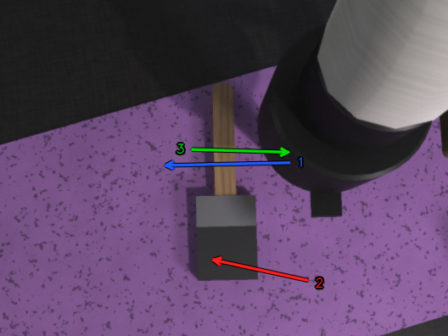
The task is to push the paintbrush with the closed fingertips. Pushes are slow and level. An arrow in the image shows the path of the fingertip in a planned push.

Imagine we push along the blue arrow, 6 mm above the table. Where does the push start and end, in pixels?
From (289, 162) to (165, 165)

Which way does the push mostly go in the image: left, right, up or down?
left

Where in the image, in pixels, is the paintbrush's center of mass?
(225, 201)

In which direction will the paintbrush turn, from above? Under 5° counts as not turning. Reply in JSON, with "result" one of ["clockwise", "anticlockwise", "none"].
{"result": "anticlockwise"}
